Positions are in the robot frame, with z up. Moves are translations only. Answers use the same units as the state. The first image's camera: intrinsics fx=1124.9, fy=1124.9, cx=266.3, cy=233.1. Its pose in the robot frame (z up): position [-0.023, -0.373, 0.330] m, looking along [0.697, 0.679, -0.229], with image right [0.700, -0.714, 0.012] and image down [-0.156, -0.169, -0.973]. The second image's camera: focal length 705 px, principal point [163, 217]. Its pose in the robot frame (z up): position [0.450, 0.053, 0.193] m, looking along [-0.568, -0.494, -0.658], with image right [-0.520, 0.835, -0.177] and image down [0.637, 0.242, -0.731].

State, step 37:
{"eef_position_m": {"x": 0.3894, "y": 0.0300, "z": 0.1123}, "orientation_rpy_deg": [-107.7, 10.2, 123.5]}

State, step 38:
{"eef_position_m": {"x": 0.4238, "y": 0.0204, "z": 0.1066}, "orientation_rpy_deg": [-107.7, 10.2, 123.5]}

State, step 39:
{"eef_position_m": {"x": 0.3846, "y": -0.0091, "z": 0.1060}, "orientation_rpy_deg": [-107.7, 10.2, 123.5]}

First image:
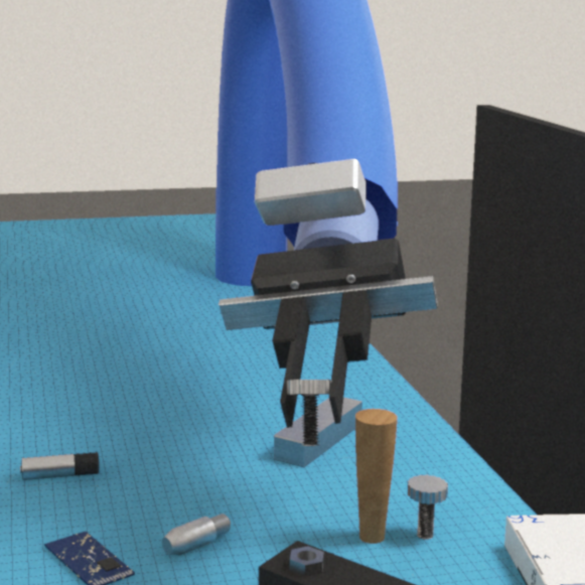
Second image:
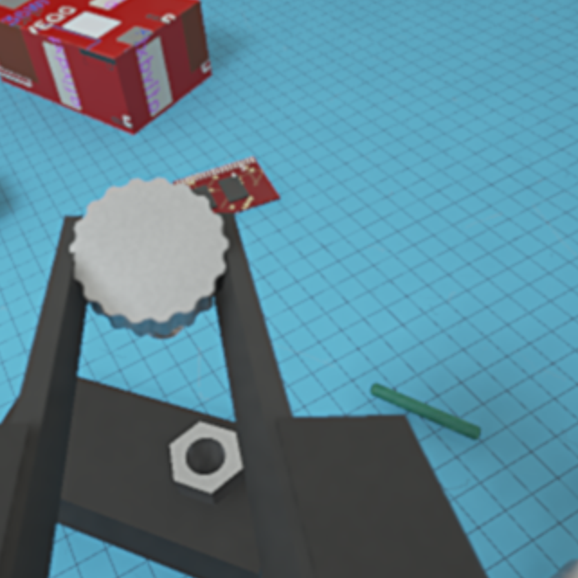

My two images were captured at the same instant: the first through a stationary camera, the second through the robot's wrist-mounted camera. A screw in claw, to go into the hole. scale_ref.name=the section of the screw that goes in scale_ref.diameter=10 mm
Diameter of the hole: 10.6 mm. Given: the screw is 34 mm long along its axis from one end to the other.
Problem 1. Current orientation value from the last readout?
[-107.7, 10.2, 123.5]
